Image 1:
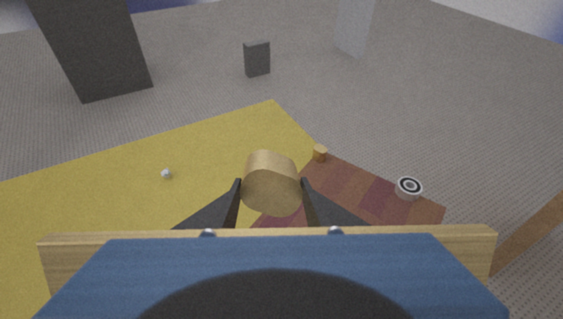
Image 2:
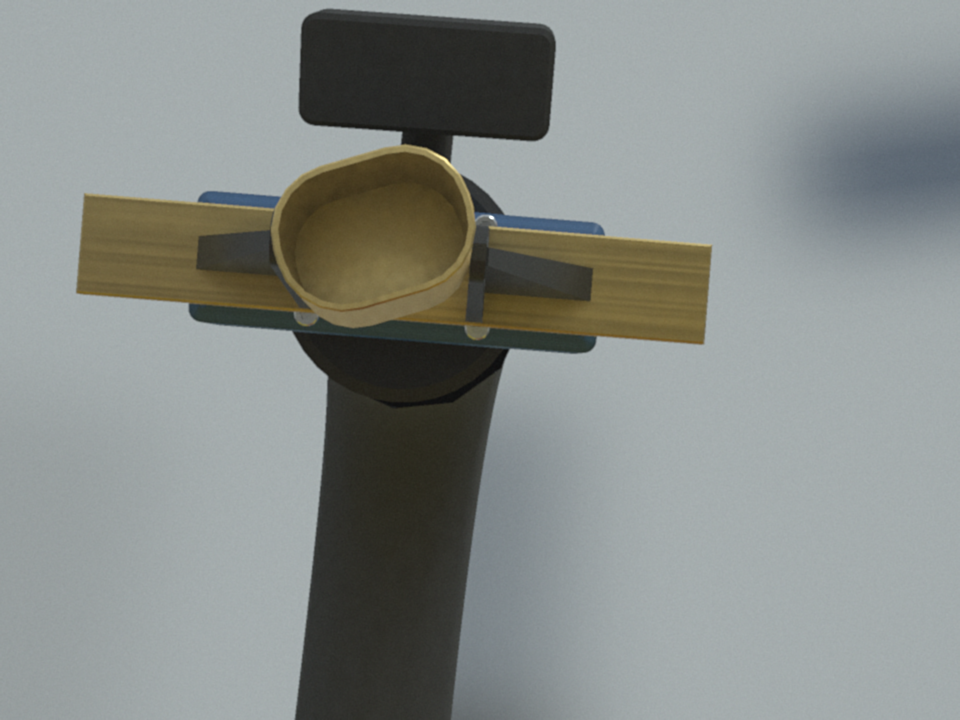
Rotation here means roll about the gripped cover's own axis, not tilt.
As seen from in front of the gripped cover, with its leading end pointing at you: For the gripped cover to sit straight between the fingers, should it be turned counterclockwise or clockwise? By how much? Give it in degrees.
21 degrees clockwise

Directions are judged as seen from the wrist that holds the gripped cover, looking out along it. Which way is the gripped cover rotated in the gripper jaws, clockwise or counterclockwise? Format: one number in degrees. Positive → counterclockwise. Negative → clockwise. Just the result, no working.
-21

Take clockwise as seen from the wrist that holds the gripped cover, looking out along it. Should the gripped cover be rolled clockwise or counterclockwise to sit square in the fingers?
Counterclockwise

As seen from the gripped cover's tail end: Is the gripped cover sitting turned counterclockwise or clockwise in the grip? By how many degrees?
21 degrees clockwise
